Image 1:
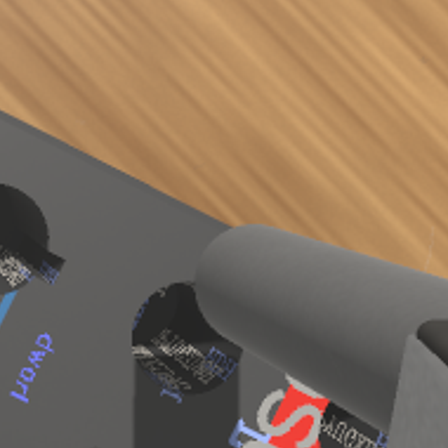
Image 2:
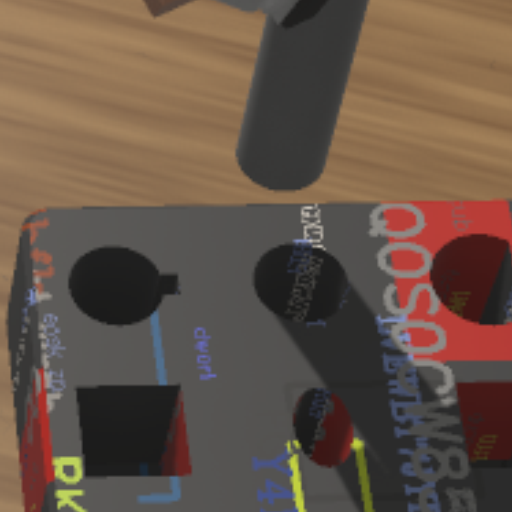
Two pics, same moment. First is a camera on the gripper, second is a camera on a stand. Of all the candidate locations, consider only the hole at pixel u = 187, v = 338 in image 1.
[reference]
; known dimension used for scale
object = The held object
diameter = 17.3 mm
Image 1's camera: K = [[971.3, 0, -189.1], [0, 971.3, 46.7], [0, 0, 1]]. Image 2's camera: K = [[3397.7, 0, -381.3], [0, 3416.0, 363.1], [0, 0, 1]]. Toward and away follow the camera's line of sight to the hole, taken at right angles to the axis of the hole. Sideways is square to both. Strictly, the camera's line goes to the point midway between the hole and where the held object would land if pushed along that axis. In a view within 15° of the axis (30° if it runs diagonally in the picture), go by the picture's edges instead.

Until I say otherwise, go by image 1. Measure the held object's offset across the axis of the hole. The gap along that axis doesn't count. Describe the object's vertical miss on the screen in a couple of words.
Too far up
